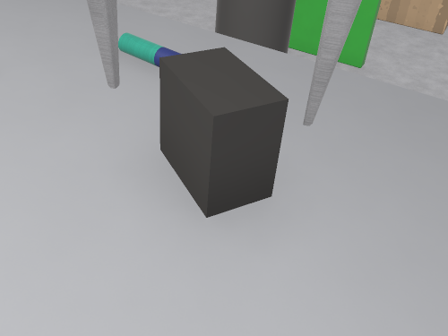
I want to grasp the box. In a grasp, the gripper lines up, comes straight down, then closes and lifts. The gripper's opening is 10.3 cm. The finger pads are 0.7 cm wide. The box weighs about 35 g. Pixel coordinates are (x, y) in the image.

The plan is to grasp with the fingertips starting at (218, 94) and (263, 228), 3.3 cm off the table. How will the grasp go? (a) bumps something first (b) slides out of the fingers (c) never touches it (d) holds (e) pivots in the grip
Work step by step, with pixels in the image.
Way in: a finger hits the box at (217, 52).
Answer: a
